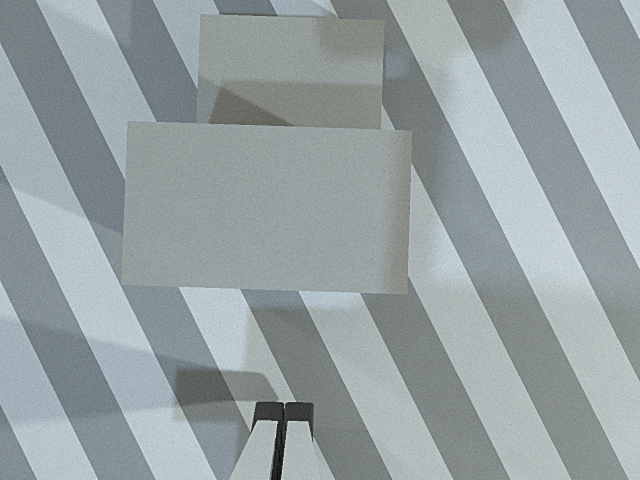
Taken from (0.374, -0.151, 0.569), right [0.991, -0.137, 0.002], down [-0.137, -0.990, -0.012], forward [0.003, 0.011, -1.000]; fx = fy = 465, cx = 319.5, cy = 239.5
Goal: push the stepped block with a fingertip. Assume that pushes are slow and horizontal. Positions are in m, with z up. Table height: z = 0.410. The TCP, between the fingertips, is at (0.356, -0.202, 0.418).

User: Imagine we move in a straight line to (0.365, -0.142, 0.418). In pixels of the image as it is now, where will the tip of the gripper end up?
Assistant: (286, 222)

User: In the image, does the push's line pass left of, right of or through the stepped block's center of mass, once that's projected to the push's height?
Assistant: Through it

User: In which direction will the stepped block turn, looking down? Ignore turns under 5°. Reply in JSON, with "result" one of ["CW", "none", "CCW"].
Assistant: {"result": "none"}
